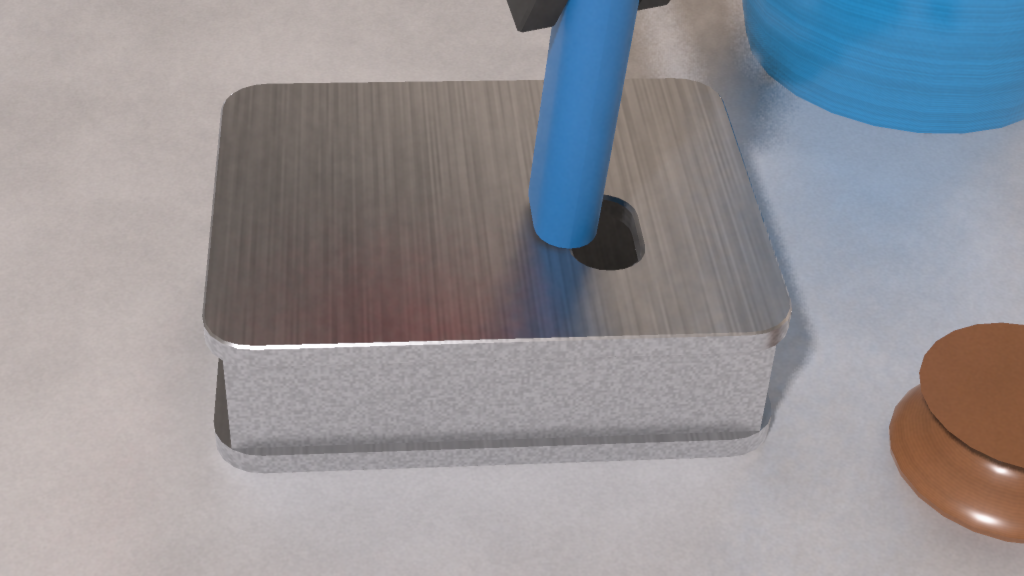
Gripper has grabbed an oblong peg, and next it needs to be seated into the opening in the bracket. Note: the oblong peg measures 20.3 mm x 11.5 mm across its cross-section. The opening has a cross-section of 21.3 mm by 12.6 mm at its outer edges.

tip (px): (562, 210)
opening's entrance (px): (603, 231)
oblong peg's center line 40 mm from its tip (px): (591, 30)
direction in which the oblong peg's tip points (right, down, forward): [-0.10, 0.72, 0.69]
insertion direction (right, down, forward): [-0.04, 0.77, 0.64]
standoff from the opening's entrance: 1 mm
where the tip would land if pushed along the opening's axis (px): (561, 215)
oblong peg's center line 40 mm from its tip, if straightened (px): (576, 20)

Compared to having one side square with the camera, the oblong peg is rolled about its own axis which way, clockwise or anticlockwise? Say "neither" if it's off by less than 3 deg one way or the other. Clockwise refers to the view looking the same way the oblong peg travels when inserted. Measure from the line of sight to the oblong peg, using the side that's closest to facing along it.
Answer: anticlockwise

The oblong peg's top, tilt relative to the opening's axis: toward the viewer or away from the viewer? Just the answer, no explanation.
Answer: toward

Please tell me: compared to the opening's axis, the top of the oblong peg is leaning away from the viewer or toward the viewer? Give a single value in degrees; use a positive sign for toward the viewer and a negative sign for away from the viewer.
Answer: 4

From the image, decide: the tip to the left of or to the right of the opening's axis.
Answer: left

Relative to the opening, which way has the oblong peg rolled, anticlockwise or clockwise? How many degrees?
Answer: anticlockwise, 1 deg

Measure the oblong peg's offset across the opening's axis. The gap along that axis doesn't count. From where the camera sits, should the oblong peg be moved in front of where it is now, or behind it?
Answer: in front

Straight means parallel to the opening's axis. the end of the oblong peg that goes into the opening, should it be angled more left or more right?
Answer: right
